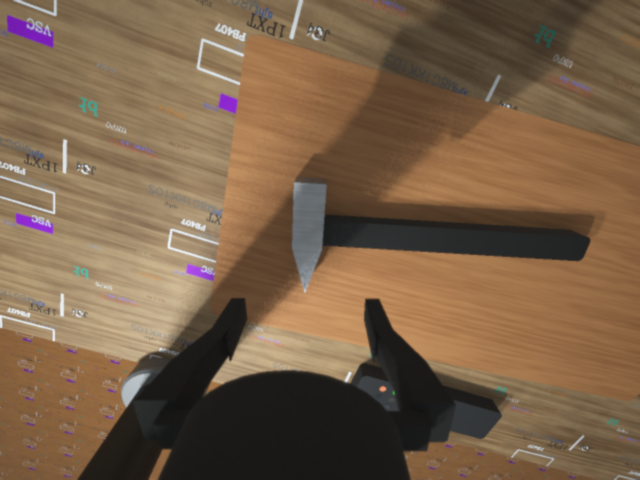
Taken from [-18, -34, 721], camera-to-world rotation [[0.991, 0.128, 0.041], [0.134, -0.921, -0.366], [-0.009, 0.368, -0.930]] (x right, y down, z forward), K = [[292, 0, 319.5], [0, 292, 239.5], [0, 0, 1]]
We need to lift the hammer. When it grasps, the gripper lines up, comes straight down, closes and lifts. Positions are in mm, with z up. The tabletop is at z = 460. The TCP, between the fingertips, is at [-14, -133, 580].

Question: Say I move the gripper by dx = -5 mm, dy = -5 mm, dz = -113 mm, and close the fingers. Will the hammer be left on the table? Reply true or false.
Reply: true
